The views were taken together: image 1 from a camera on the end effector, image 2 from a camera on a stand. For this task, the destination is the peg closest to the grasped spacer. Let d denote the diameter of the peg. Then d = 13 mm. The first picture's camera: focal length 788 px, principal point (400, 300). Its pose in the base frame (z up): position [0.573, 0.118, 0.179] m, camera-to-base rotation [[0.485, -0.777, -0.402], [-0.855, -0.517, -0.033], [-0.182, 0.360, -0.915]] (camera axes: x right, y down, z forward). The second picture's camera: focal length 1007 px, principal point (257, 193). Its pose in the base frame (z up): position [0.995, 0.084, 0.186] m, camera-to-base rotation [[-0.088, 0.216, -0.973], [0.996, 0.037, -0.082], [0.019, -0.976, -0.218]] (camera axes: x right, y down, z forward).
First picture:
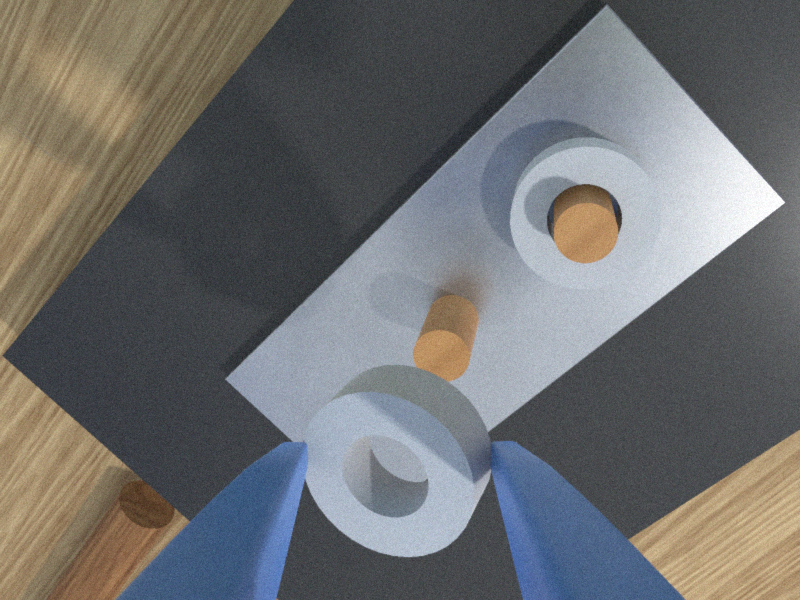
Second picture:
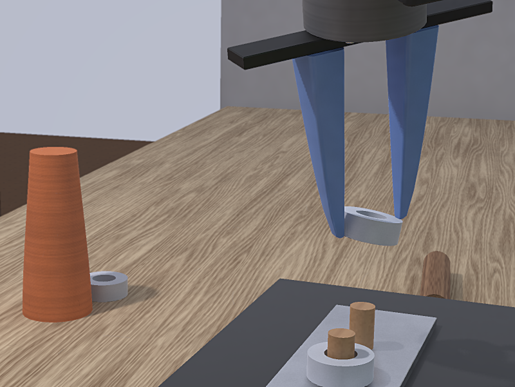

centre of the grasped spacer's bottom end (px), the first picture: (408, 443)
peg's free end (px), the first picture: (441, 356)
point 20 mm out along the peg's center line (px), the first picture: (428, 397)
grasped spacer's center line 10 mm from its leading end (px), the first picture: (388, 471)
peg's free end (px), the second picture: (362, 305)
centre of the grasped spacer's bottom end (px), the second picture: (366, 237)
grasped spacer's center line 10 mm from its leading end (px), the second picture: (370, 218)
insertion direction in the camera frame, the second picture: [-0.02, 0.98, 0.22]
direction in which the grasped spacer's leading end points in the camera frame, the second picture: [-0.20, 0.97, 0.16]
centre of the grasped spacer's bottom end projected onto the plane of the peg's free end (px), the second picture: (363, 305)
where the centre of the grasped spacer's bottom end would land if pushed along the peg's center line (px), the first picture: (436, 359)

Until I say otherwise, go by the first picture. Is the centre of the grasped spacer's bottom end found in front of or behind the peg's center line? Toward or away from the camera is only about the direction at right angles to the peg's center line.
behind

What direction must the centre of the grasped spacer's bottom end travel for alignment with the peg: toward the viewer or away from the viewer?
toward

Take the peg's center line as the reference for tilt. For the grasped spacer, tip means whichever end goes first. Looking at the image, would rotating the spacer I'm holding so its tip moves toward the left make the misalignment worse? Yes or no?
No

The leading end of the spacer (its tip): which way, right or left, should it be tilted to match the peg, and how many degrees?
Left, 11°

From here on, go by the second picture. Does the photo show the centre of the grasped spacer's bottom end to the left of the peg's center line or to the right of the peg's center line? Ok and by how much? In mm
0.4 mm right

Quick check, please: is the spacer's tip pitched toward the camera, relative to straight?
Yes
